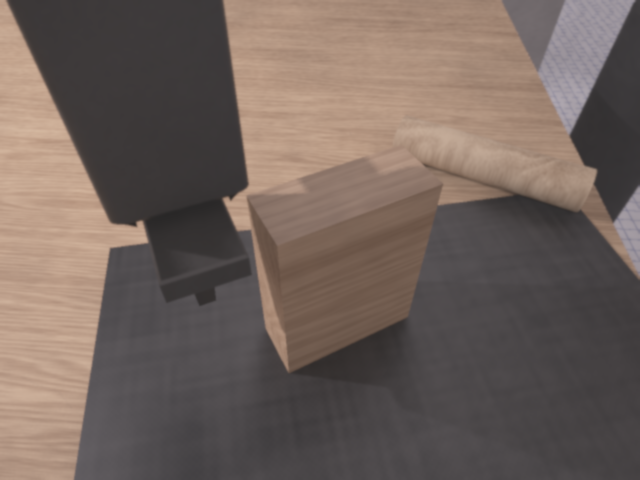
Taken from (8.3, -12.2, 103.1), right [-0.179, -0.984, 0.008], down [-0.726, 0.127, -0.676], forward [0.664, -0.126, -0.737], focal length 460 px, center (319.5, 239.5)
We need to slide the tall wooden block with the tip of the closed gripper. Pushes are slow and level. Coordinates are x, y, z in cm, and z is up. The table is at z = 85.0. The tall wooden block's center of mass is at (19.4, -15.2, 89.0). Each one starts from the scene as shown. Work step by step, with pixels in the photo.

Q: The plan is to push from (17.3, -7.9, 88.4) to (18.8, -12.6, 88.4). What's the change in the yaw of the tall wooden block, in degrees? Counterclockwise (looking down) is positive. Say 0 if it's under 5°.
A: Center of mass: (341, 266)
Path: (150, 352) to (278, 299)
Looking along the push, its line passes 0.1 cm left of the center of mass.
That leaves almost no lever to turn it.
Answer: 0

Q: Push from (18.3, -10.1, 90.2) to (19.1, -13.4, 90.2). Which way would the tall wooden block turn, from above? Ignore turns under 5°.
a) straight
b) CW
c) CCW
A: Center of mass: (341, 266)
Path: (203, 291) to (295, 261)
Looking along the push, its line passes 0.1 cm left of the center of mass.
That leaves almost no lever to turn it.
Answer: a
